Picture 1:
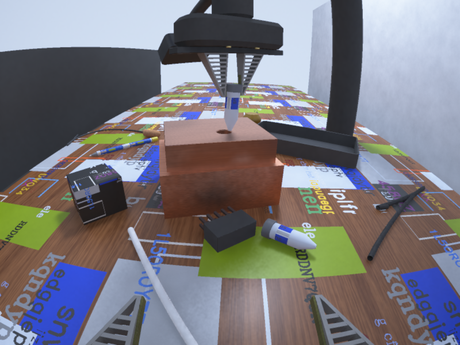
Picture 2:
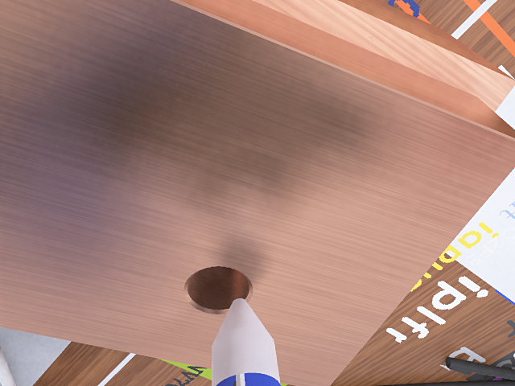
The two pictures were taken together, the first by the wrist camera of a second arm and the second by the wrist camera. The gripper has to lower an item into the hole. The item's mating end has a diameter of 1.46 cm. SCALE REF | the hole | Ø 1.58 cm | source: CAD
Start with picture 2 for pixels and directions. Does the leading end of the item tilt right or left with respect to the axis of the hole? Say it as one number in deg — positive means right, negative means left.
-3
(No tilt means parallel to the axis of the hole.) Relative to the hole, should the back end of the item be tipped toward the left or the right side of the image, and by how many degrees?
Toward the left side, 3 degrees
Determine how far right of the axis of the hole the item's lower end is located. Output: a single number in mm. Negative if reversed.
5.3
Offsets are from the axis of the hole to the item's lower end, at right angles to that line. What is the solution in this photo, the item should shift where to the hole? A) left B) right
A
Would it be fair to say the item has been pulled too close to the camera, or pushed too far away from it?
pushed
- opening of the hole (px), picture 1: (224, 131)
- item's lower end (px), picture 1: (229, 130)
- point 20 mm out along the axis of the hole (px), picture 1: (224, 113)
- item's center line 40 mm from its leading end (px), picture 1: (233, 93)
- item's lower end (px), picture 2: (239, 303)
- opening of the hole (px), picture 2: (218, 291)
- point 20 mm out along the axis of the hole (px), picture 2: (216, 360)
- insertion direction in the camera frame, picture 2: [-0.05, -0.57, 0.82]
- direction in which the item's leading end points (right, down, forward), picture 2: [-0.10, -0.59, 0.80]
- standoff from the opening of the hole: 1.3 mm
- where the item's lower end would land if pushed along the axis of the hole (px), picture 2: (239, 299)
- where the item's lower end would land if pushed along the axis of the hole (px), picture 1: (229, 131)
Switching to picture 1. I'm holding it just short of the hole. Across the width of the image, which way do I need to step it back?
To the left.
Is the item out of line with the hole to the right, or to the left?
right
